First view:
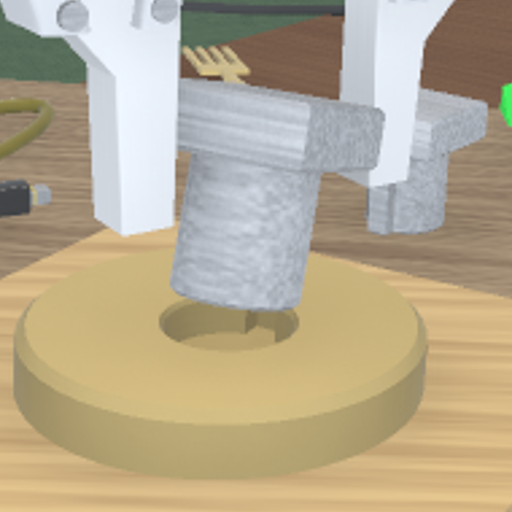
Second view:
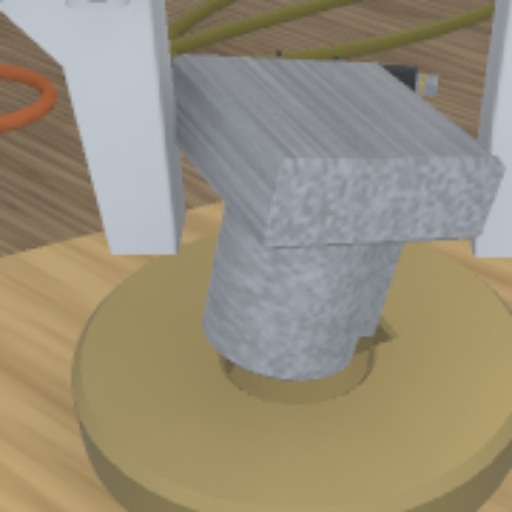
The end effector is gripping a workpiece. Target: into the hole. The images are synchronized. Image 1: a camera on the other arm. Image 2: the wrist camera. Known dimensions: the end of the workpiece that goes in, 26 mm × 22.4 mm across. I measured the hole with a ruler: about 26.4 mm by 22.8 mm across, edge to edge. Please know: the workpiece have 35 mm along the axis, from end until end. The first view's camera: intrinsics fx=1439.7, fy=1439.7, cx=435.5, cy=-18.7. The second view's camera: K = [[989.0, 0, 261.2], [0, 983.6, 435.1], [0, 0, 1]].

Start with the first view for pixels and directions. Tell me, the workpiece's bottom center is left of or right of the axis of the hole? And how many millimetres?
right, 0.7 mm
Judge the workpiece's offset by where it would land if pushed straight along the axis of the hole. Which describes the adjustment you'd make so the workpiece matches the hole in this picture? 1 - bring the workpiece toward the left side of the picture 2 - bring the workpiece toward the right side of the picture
1
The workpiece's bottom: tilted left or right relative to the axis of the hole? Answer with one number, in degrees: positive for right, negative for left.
-7
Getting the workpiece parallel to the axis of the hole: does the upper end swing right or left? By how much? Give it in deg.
left, 7°
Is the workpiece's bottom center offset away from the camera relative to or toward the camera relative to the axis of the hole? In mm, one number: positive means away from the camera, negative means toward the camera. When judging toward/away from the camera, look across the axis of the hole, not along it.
-6.0
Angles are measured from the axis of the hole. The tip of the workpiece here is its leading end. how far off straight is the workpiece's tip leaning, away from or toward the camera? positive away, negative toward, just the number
-13°
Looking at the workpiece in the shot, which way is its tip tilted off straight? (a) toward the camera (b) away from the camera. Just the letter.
a
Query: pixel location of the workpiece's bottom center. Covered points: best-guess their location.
[234, 296]
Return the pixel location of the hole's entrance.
[229, 320]
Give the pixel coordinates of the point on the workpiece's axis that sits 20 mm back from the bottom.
[254, 180]
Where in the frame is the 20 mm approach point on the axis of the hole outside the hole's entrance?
[234, 211]
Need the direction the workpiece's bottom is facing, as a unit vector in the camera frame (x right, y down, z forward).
[-0.16, 0.99, -0.06]
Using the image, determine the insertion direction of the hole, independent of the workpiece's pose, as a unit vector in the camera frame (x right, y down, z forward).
[-0.07, 0.98, 0.18]
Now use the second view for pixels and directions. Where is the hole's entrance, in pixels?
[297, 350]
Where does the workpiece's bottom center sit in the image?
[277, 337]
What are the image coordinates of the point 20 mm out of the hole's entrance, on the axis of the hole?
[296, 241]
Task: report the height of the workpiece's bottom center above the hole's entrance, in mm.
7.0 mm
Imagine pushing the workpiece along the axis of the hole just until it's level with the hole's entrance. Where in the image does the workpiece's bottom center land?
[278, 373]
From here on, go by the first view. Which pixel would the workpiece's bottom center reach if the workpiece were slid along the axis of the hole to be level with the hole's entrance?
[232, 335]
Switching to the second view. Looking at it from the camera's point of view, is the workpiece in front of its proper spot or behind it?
front
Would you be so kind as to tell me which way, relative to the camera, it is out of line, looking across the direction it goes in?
Toward the camera
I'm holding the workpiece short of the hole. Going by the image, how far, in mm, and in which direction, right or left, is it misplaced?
2.9 mm, left
